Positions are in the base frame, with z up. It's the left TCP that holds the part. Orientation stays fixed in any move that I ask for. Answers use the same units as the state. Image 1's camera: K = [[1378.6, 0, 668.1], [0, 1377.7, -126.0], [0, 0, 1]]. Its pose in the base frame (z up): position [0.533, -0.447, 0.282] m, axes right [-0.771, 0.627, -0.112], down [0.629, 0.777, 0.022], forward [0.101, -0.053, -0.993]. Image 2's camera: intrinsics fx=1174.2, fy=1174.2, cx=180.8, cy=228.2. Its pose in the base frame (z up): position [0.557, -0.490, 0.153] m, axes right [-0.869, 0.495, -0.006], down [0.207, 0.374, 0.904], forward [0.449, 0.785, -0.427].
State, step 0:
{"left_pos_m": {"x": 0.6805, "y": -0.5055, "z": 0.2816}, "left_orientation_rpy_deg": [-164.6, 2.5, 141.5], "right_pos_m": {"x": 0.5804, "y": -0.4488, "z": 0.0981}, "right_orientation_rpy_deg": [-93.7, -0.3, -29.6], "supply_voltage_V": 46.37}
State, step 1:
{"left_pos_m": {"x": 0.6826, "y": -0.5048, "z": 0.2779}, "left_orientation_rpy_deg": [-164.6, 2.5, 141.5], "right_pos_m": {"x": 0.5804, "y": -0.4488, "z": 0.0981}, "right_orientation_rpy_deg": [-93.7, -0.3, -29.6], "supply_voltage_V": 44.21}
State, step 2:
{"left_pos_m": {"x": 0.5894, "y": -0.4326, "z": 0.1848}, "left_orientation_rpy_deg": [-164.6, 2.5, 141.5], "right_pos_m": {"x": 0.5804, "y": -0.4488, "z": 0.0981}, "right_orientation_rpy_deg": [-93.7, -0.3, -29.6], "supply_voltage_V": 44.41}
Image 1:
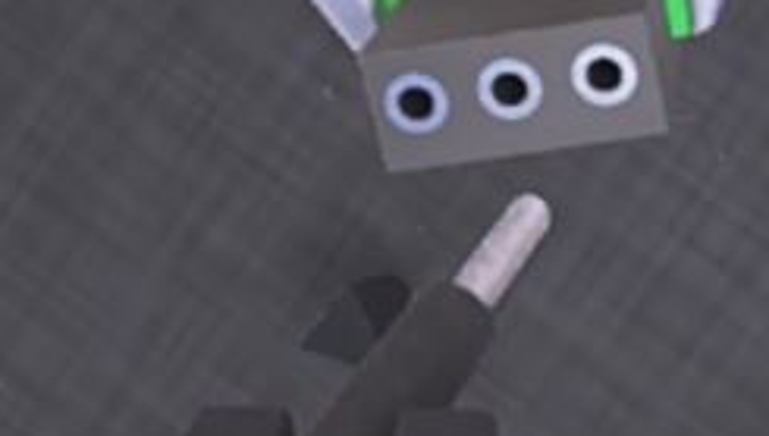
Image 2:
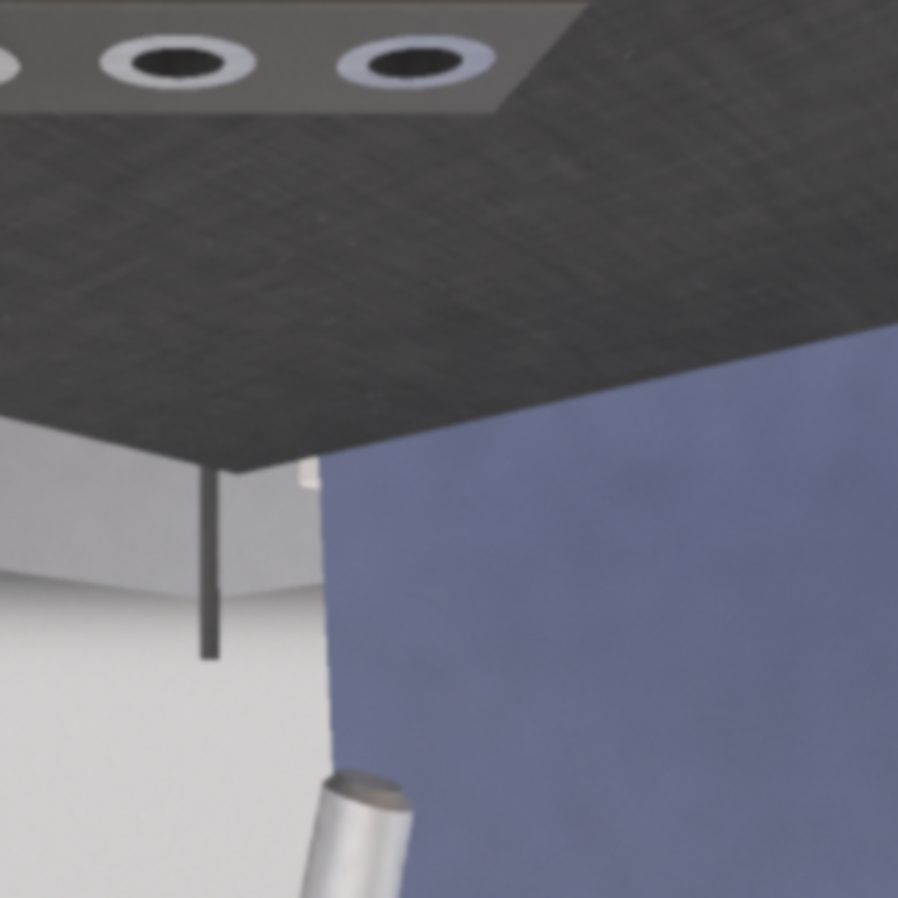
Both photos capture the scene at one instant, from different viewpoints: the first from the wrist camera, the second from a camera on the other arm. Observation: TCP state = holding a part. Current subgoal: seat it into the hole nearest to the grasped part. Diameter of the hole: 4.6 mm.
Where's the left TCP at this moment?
{"x": 0.5894, "y": -0.4326, "z": 0.1848}
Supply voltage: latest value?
44.41 V
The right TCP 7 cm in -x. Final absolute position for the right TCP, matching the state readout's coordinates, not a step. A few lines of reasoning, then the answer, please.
Now at {"x": 0.5804, "y": -0.4488, "z": 0.0981}
Move by {"x": -0.0700, "y": 0.0000, "z": 0.0000}
x: 0.5804 - 0.0700 = 0.5104
y: -0.4488 + 0.0000 = -0.4488
z: 0.0981 + 0.0000 = 0.0981
Answer: {"x": 0.5104, "y": -0.4488, "z": 0.0981}
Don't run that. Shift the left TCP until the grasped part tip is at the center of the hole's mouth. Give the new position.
{"x": 0.5831, "y": -0.4374, "z": 0.1530}
